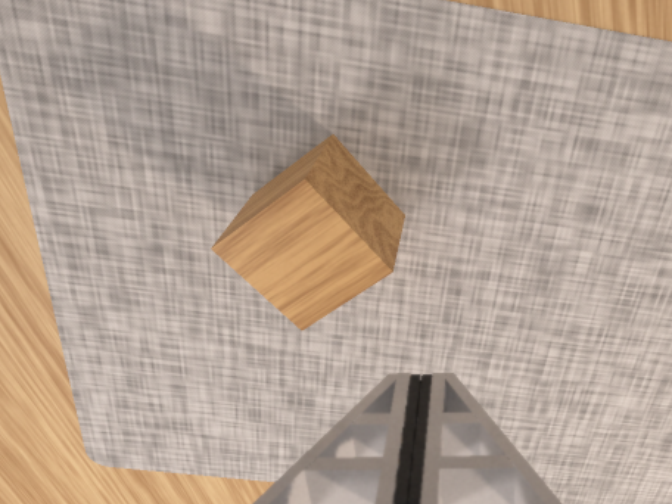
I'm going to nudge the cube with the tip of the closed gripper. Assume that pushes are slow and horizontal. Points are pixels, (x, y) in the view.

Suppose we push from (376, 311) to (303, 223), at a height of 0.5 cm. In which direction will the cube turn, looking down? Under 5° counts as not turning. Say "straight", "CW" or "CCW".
CW
